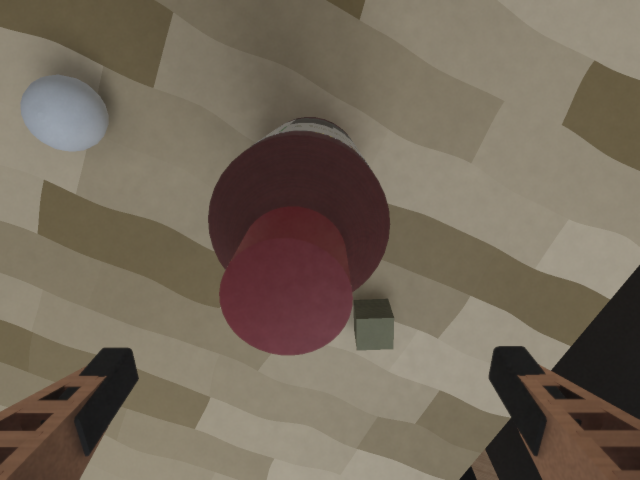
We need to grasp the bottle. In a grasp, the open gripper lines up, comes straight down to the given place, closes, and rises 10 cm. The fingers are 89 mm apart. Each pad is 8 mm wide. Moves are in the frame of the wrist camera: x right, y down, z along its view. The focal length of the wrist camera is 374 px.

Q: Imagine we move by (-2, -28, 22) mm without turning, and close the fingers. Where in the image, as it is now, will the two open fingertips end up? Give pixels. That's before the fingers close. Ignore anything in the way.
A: (163, 249) and (450, 247)

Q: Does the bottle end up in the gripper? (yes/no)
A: yes
